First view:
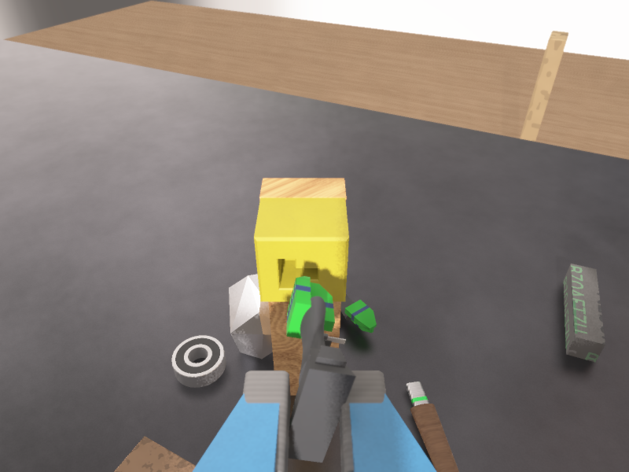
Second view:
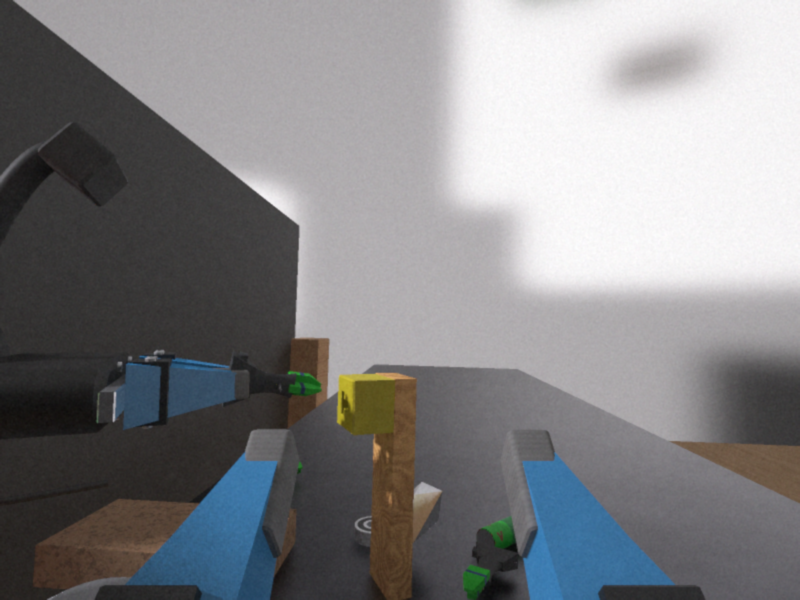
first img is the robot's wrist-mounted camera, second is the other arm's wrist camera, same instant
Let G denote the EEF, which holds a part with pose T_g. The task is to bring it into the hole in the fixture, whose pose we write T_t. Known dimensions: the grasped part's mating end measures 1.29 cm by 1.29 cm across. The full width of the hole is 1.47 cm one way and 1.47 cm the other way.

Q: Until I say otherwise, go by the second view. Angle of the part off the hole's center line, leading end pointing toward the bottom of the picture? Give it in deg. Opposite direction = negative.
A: 8
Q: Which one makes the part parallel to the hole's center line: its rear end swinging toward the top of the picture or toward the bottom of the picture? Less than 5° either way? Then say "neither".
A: Down
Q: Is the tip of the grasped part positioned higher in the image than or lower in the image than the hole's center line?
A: Higher
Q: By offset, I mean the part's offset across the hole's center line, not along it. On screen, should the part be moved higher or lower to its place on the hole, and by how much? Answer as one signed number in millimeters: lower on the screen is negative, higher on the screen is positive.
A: -9.9 mm
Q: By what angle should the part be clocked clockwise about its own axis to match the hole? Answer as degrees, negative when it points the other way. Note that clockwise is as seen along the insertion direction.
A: -14
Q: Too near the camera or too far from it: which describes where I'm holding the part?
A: Too near the camera.
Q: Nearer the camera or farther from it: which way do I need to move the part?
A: Farther from it.
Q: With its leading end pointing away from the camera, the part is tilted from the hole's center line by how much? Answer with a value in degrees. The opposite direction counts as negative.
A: 3
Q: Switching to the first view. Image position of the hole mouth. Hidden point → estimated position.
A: (298,274)
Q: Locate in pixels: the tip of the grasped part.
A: (310,284)
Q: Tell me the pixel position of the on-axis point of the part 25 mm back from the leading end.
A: (312,334)
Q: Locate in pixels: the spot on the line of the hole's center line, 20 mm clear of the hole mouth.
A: (296,314)
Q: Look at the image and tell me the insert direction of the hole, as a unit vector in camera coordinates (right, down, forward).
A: [0.00, -0.61, 0.79]
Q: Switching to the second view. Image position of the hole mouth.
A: (344,404)
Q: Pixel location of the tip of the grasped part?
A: (320,388)
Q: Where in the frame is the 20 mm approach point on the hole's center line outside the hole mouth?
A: (312,405)
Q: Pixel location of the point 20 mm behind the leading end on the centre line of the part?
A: (288,385)
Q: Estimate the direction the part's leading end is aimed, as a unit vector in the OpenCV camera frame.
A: [0.89, 0.19, 0.42]
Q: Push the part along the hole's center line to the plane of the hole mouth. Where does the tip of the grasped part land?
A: (347,388)
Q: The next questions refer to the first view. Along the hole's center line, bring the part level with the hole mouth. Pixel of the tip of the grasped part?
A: (311,252)
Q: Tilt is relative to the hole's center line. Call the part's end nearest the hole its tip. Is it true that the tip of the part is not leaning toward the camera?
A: Yes
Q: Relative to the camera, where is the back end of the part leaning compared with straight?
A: Toward the camera
